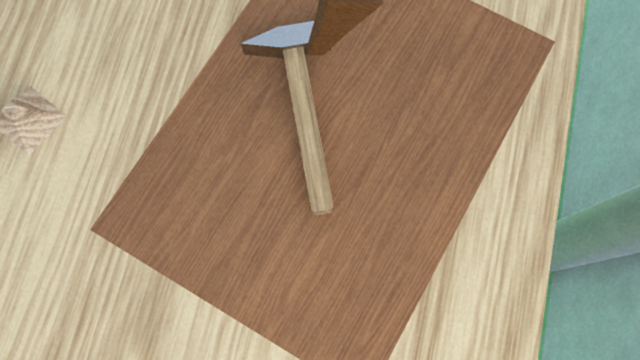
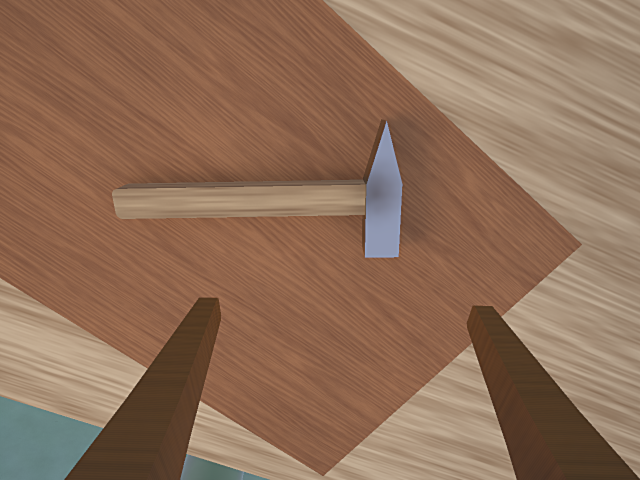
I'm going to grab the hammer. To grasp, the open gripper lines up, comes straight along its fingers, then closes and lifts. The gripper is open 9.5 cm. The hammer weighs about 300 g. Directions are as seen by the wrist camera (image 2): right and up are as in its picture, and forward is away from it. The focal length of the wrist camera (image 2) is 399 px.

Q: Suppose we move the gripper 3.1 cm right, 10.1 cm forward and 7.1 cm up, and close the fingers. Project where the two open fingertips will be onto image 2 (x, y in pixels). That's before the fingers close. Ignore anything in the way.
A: (308, 168) and (458, 173)

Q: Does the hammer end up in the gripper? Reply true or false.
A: true

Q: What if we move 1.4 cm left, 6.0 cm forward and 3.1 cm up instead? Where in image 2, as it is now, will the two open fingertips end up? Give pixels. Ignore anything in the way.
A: (222, 228) and (401, 234)

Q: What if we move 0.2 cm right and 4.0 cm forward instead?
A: (245, 292) and (443, 298)
